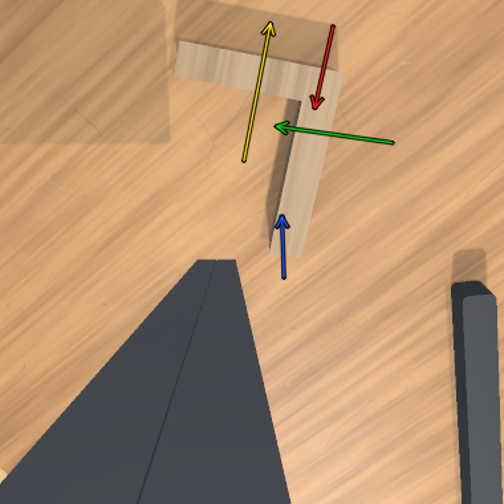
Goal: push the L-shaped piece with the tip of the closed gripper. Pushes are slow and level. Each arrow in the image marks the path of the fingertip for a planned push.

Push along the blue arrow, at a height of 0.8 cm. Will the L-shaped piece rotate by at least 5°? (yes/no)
no

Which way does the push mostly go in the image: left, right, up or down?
up

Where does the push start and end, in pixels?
From (284, 277) to (281, 216)
